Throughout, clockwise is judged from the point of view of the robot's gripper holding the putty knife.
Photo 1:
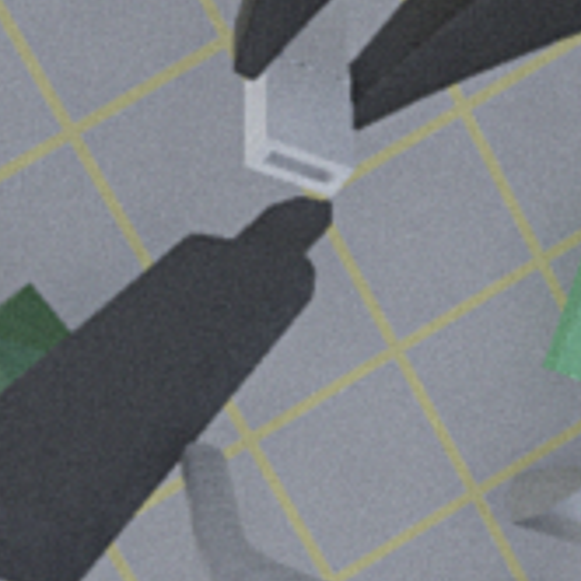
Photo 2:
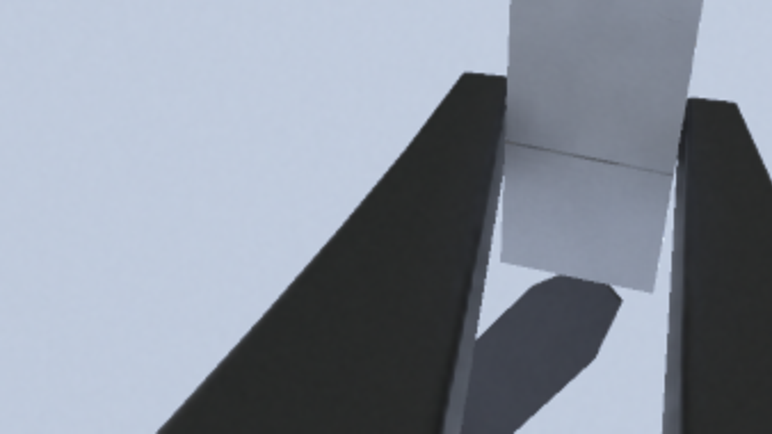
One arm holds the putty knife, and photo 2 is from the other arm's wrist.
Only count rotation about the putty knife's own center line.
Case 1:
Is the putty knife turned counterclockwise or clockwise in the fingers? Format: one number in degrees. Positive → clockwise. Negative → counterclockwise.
4
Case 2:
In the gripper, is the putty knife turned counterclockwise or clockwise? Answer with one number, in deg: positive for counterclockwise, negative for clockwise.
-4
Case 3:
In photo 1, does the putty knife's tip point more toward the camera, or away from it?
Away
